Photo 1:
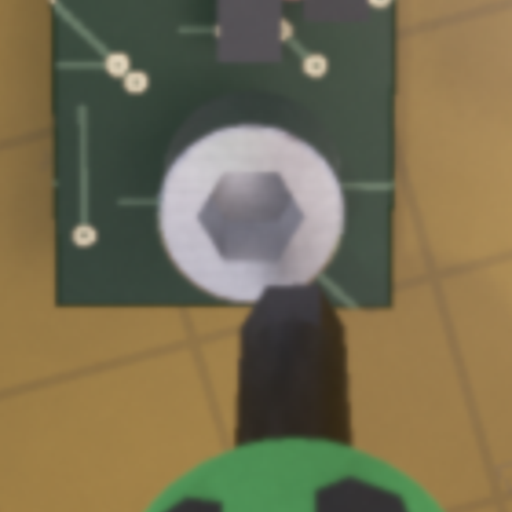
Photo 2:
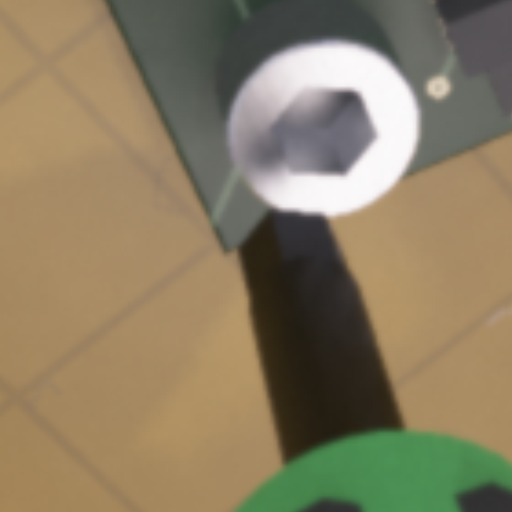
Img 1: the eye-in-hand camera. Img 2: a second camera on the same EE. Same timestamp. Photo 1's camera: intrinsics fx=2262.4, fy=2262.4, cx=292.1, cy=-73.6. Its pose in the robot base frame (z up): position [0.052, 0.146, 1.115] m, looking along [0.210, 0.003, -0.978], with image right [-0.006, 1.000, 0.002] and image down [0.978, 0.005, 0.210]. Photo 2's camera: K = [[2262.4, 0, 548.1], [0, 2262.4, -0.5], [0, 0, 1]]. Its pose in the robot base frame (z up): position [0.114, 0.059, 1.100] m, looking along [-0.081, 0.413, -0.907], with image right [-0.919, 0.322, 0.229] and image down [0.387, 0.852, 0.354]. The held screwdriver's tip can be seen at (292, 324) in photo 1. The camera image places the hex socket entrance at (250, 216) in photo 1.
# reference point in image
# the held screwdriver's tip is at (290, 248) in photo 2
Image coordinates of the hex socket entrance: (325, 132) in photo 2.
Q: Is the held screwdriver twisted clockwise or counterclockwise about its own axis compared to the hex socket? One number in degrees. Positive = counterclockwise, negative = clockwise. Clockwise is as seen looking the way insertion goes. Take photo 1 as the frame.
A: 1
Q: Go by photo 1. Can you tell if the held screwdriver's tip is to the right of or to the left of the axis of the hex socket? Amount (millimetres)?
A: Right, 3.9 mm
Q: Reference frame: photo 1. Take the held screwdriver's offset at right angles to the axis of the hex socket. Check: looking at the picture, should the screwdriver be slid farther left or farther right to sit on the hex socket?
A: Farther left
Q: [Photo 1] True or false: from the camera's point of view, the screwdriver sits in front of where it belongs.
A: False
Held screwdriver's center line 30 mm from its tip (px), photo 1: (293, 482)
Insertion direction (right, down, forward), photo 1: [0.00, -0.21, 0.98]
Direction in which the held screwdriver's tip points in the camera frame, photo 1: [0.00, -0.21, 0.98]
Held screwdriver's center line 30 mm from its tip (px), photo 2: (343, 441)
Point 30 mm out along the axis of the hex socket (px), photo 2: (381, 296)
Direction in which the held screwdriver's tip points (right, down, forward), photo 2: [-0.23, -0.35, 0.91]
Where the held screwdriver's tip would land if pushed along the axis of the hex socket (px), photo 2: (275, 195)
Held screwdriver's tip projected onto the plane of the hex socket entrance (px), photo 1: (292, 281)
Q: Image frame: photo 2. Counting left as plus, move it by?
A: -5.7 mm
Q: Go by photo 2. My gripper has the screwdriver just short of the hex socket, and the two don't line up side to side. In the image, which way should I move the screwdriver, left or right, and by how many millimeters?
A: Right, 5.7 mm
